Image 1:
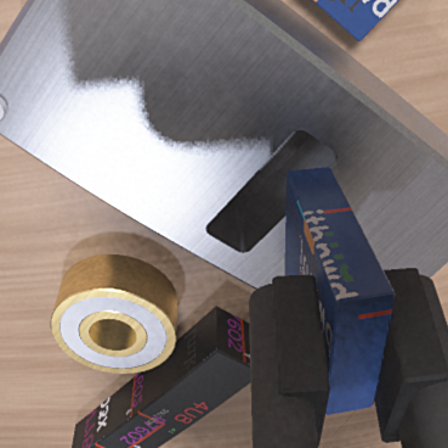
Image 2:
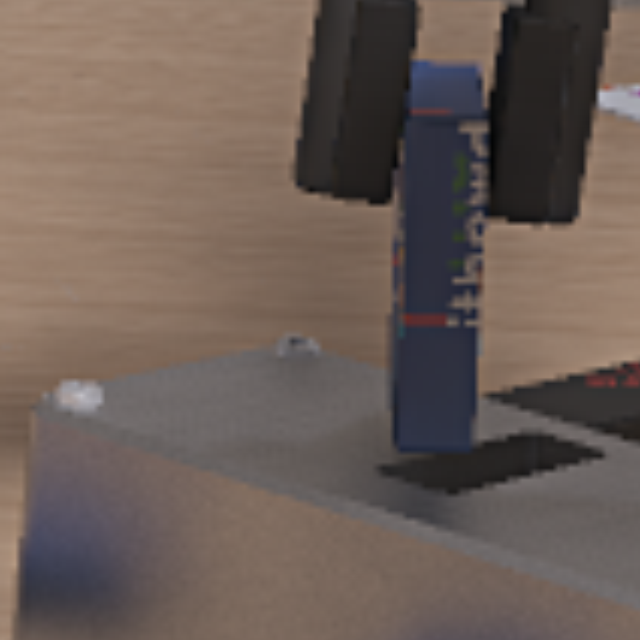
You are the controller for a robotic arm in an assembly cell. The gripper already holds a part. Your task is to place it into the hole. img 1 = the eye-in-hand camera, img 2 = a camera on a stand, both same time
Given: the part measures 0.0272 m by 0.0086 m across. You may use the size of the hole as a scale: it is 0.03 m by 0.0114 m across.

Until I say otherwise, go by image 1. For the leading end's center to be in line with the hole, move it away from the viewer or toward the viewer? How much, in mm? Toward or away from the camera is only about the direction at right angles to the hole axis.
Toward, 7 mm

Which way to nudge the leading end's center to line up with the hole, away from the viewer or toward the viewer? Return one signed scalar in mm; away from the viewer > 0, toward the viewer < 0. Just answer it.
-7

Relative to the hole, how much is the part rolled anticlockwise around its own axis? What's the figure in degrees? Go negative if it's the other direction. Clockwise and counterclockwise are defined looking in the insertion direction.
+40

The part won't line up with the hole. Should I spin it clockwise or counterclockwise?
Spin it 40° clockwise.

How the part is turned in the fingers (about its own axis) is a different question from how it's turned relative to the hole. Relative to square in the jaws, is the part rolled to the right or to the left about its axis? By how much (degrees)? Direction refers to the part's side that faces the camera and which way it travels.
0 deg

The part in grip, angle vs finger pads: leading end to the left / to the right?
Left

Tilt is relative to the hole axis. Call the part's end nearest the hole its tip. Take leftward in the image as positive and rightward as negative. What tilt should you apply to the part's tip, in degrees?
-5°

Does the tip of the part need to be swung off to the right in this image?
Yes.

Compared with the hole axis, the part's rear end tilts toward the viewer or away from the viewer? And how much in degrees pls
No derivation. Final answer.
Toward, 1 deg

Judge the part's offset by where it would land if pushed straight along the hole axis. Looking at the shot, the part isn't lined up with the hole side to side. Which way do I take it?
Left

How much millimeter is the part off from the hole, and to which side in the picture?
6 mm to the right

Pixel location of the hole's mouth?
[270, 195]

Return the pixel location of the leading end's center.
[306, 226]

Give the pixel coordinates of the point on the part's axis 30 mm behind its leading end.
[347, 333]

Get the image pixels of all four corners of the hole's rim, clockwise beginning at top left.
[298, 125], [342, 157], [245, 255], [201, 230]

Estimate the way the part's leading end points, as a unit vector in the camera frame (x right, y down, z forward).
[-0.12, -0.37, 0.92]

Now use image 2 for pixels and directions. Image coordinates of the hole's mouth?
[492, 461]

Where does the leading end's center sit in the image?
[430, 416]

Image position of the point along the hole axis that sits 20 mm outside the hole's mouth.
[515, 282]

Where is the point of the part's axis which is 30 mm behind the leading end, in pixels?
[441, 146]

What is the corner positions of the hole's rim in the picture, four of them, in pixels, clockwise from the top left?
[366, 470], [533, 429], [615, 454], [450, 496]

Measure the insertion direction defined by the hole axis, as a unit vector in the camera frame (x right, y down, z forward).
[-0.07, 0.91, 0.42]

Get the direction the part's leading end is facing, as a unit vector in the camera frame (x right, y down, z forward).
[0.00, 0.90, 0.44]

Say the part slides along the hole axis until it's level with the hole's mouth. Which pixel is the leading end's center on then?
[427, 441]

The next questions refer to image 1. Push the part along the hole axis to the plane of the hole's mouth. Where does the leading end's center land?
[304, 218]

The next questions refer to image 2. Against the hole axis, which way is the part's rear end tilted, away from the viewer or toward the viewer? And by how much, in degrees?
Toward, 2 deg

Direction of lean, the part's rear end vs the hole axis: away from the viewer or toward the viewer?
Toward
